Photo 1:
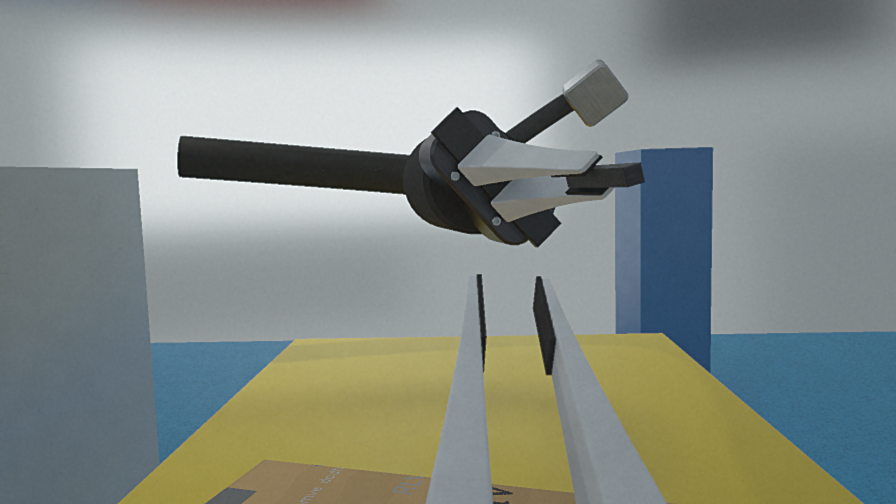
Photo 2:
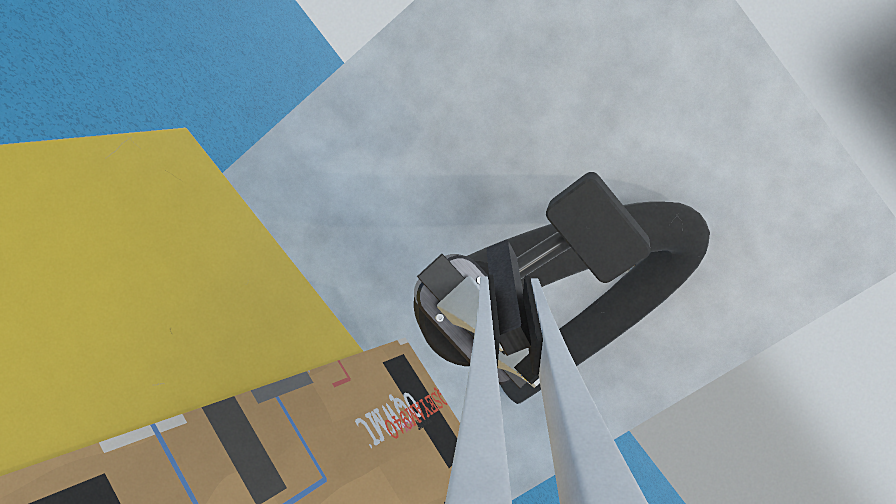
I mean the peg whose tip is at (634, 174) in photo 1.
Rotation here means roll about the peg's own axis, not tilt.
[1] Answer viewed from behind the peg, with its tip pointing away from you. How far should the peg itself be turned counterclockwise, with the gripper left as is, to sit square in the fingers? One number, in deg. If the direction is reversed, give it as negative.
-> -28.8
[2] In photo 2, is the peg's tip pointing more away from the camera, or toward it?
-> Away
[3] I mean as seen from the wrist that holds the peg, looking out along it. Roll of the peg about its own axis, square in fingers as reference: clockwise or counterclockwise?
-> Counterclockwise
